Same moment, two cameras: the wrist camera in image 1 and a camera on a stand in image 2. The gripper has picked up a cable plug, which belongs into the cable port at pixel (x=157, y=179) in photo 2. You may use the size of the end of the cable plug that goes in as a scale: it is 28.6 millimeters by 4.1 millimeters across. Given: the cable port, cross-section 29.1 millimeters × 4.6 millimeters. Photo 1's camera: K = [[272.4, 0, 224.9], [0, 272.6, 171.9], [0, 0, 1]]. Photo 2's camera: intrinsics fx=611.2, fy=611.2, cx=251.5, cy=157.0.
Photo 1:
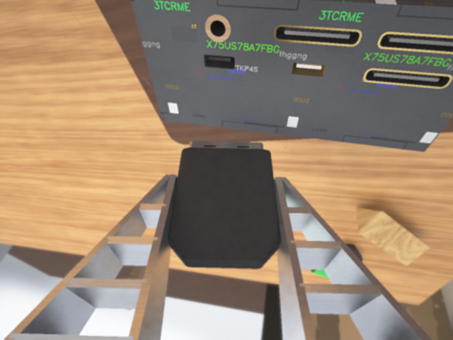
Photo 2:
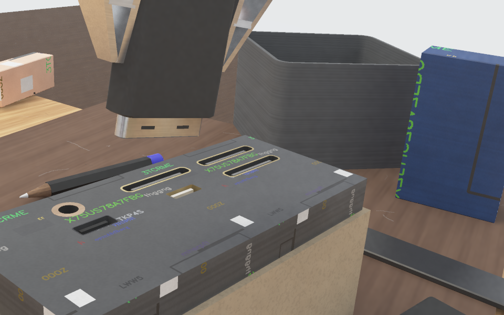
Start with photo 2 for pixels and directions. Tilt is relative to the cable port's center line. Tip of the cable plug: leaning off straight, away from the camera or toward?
Toward
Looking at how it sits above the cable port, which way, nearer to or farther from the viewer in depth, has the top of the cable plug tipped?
Away from the viewer
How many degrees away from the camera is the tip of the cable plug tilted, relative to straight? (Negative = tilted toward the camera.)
-8°
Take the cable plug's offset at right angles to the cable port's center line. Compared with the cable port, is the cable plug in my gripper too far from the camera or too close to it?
It's too close to the camera.
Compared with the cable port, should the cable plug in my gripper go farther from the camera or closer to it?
It should go farther from the camera.
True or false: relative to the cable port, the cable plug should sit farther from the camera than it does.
True
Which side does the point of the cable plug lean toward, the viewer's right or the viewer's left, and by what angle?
The viewer's left, 7°
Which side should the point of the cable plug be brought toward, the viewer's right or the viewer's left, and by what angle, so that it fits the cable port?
The viewer's right, 7°
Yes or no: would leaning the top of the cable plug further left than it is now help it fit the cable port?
yes
